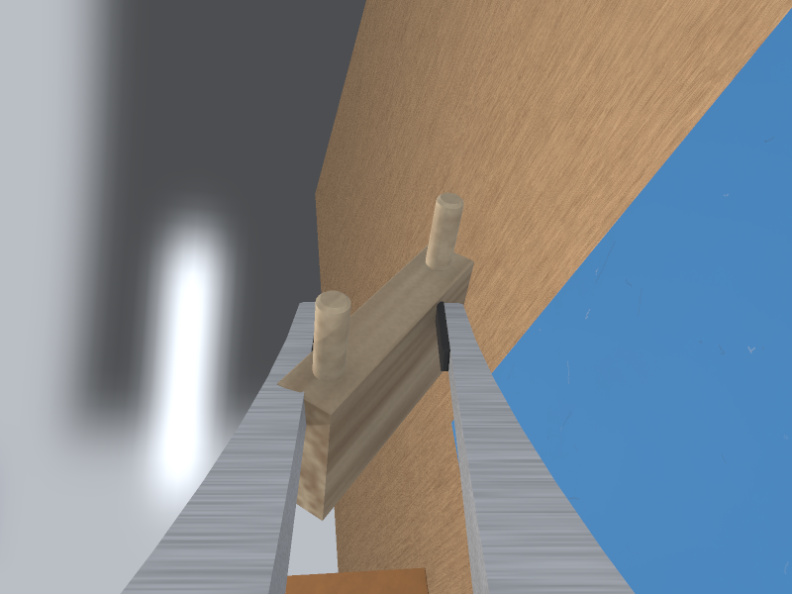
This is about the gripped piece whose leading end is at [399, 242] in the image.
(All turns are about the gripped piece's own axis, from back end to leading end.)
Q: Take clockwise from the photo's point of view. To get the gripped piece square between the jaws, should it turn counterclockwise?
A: Yes
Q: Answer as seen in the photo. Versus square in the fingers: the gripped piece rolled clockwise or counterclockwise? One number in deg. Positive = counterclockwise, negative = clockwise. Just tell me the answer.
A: -32.3
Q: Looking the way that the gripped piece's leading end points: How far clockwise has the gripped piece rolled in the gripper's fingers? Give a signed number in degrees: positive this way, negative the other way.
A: -32.3
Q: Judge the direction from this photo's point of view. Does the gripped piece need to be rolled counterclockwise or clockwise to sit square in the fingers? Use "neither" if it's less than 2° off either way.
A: Counterclockwise
